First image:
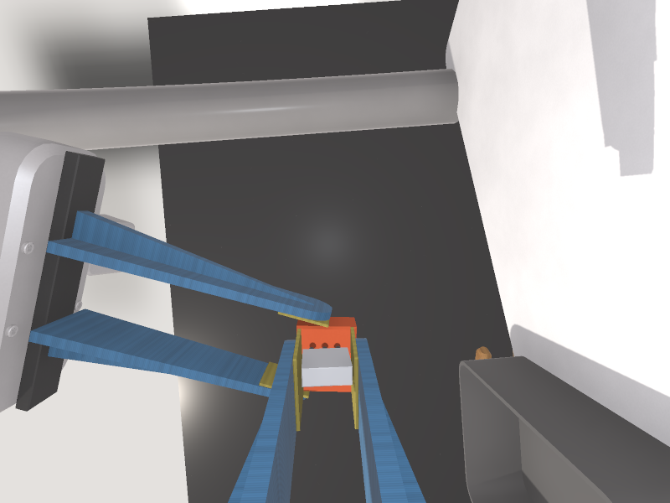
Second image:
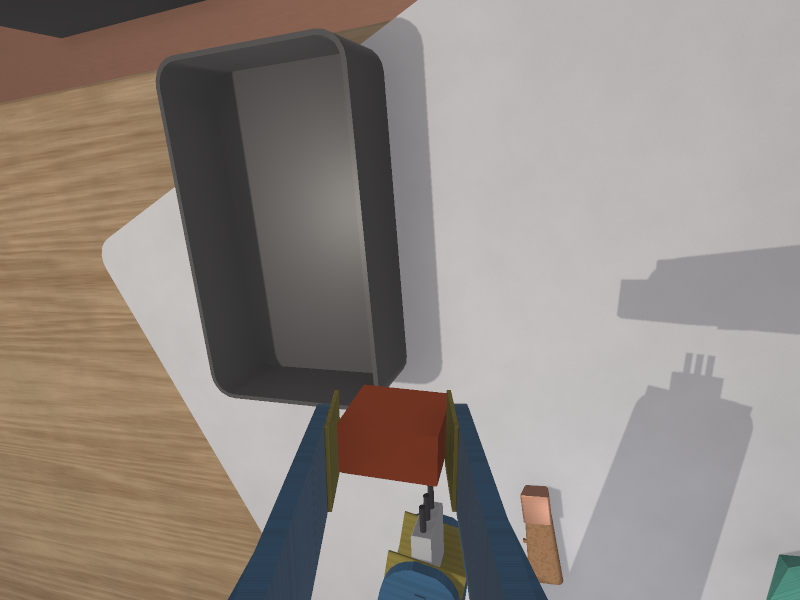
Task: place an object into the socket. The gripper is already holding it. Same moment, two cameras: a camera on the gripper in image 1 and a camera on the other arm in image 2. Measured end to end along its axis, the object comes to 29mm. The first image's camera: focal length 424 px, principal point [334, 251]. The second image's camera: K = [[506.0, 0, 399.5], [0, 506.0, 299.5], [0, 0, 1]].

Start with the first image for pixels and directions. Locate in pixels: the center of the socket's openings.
[325, 346]
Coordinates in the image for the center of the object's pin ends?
[324, 348]
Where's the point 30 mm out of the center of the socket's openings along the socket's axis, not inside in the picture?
[324, 375]
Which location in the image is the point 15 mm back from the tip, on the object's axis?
[325, 362]
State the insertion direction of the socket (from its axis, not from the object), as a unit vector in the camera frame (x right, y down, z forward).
[-0.02, -0.11, 0.99]
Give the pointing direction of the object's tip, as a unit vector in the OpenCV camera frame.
[-0.05, -0.08, 1.00]
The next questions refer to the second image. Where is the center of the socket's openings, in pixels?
[416, 459]
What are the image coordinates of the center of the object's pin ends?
[426, 495]
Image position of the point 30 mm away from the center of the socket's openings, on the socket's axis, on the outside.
[416, 542]
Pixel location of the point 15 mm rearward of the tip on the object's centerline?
[427, 535]
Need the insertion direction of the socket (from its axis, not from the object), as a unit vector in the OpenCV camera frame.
[-0.01, -0.96, -0.29]
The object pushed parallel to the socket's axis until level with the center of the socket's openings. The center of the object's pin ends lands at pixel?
[426, 461]
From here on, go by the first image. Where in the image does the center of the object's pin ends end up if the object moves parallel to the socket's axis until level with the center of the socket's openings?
[324, 339]
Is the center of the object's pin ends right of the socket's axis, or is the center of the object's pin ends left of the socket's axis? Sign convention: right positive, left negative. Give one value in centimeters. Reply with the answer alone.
-0.01
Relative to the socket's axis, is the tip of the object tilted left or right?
Left
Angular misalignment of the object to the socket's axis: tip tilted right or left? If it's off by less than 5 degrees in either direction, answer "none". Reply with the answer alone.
none
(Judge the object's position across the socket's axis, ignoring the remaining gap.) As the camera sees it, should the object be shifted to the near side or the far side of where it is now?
the far side
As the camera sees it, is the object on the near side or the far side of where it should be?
the near side
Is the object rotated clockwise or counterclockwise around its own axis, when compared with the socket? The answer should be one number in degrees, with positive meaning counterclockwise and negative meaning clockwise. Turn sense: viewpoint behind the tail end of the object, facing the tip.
3
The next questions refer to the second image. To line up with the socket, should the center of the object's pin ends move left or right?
Left
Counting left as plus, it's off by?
-2.9 mm
